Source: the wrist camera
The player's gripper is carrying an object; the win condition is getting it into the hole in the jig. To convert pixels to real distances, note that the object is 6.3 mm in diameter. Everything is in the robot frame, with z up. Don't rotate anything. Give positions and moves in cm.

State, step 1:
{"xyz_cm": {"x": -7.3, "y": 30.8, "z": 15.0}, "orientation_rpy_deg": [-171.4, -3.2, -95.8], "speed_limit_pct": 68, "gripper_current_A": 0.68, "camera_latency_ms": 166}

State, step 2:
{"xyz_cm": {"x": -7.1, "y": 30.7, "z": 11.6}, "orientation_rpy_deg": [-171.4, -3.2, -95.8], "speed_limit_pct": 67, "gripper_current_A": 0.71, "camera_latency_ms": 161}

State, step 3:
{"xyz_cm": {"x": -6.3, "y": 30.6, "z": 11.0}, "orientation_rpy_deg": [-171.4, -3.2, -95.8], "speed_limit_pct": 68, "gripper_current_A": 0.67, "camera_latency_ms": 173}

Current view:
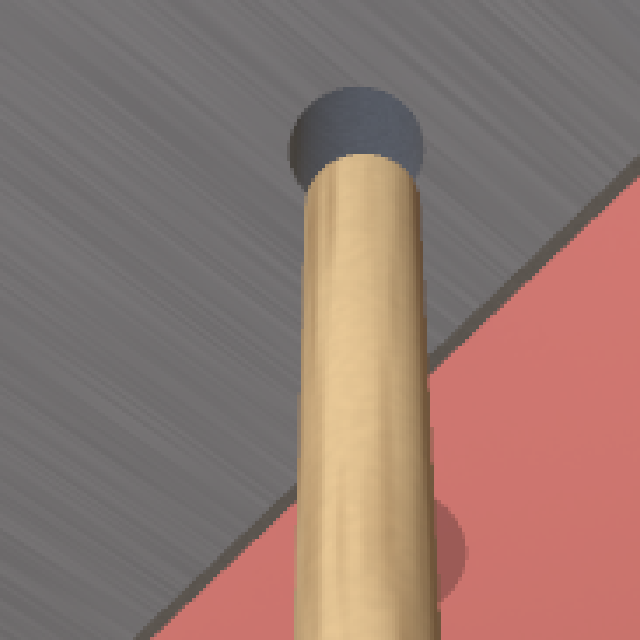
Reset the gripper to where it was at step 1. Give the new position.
{"x": -7.3, "y": 30.8, "z": 15.0}
